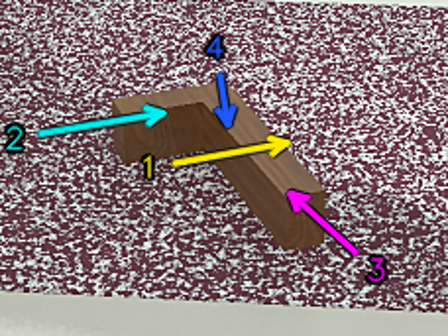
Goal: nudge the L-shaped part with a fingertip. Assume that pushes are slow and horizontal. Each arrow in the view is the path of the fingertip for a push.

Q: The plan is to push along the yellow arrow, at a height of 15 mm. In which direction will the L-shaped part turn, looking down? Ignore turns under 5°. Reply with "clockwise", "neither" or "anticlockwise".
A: anticlockwise
